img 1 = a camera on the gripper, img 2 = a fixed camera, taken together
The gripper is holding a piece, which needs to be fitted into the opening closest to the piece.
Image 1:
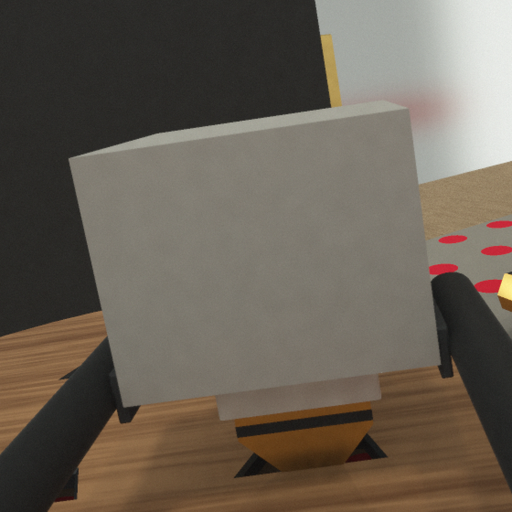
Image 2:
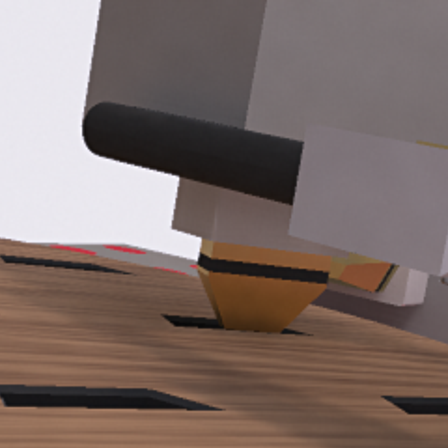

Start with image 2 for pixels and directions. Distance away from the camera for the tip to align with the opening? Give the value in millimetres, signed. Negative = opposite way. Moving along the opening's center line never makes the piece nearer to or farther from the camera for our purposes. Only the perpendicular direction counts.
+3.4
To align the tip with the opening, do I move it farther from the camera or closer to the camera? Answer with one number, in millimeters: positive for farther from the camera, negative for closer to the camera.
+3.4
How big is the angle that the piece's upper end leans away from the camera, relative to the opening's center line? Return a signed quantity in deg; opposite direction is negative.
0
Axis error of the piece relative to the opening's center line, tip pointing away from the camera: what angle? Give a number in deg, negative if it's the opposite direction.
0
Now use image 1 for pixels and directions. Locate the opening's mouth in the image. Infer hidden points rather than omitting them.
(311, 451)
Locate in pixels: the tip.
(313, 462)
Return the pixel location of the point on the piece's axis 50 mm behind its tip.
(279, 256)
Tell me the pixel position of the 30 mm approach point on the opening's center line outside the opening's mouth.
(291, 334)
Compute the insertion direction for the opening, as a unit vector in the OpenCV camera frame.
[0.15, 0.98, 0.16]
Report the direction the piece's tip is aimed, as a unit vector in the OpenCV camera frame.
[0.15, 0.98, 0.16]
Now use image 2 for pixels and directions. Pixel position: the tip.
(246, 329)
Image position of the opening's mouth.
(229, 324)
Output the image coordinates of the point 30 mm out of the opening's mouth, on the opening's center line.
(254, 178)
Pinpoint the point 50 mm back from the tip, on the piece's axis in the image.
(290, 80)
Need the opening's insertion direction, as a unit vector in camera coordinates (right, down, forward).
[-0.19, 0.96, 0.19]
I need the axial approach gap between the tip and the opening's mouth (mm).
0.2 mm
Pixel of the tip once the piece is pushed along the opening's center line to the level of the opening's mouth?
(246, 330)
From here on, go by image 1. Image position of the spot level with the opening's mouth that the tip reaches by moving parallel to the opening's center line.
(313, 463)
